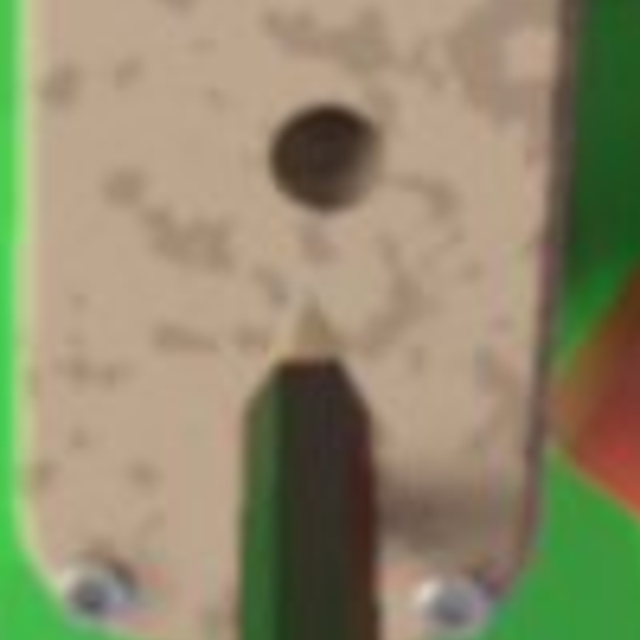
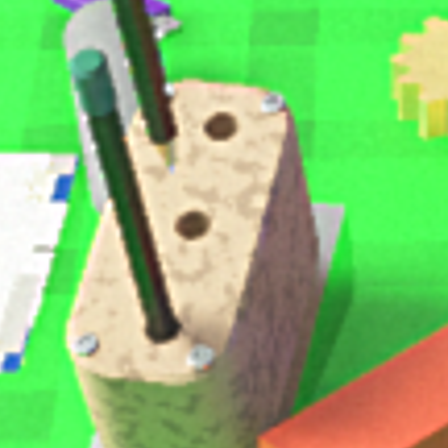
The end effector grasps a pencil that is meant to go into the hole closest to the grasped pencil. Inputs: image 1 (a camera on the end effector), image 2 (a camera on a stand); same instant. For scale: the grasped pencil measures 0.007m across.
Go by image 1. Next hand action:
Shift the pencil 1.4 mm to the right. Then slide it straight in.
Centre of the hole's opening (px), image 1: (328, 158)
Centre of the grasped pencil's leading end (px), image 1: (307, 292)
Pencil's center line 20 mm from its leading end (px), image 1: (308, 473)
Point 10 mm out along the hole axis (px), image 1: (329, 228)
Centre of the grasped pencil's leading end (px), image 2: (172, 172)
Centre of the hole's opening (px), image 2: (192, 225)
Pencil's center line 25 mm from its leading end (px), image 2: (153, 97)
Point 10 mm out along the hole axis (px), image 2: (185, 197)
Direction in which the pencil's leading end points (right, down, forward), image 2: [0.03, 0.63, 0.78]
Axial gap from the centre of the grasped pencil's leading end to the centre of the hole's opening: 18.4 mm
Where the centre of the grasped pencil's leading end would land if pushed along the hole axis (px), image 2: (186, 224)
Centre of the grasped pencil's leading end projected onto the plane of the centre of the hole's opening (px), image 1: (305, 157)
